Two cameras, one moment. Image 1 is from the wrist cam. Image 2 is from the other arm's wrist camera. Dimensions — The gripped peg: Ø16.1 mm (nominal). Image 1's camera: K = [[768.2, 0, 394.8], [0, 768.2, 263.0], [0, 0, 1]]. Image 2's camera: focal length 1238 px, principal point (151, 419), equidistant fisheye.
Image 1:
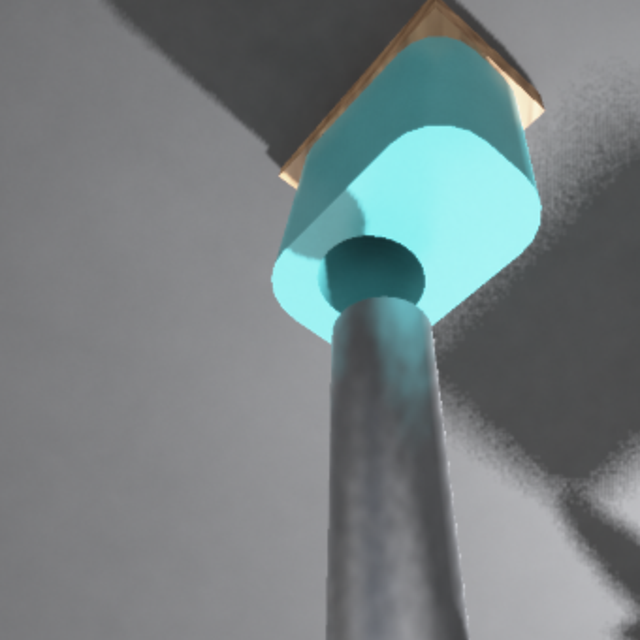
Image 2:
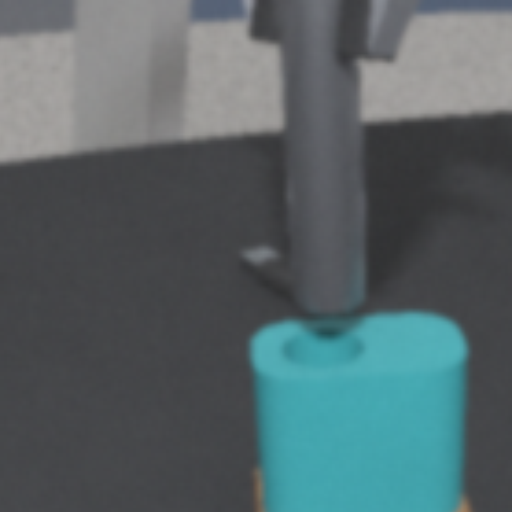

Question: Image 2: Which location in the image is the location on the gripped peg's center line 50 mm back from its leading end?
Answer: (321, 89)
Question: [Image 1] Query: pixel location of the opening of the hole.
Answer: (371, 280)
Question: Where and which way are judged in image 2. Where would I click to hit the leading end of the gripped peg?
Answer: (329, 299)
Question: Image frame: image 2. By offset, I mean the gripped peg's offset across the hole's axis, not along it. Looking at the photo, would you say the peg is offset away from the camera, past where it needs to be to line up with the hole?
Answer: No
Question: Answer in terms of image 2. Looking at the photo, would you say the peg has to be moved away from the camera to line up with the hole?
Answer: Yes
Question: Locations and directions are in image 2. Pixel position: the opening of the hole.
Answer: (323, 348)
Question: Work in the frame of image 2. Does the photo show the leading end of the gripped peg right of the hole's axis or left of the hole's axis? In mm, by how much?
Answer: Right, 1.9 mm
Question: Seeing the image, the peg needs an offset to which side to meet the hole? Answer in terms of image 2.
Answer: The left
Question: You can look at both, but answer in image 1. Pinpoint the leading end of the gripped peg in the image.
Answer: (381, 328)
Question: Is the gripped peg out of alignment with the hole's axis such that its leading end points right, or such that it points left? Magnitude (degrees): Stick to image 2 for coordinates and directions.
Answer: 0°
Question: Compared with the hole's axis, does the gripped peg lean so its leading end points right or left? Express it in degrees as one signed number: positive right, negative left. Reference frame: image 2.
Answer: 0
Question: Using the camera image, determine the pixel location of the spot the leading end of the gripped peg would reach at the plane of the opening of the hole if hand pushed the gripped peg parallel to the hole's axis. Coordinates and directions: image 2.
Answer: (331, 351)
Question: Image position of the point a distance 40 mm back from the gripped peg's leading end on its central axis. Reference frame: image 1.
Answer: (393, 560)
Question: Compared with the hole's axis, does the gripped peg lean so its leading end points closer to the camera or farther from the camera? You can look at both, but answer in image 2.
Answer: Farther
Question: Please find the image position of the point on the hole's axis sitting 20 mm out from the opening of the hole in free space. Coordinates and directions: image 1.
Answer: (363, 357)
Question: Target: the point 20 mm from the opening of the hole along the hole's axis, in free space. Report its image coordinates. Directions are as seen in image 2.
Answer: (319, 267)
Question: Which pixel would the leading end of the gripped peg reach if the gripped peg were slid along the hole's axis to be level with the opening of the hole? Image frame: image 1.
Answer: (385, 280)
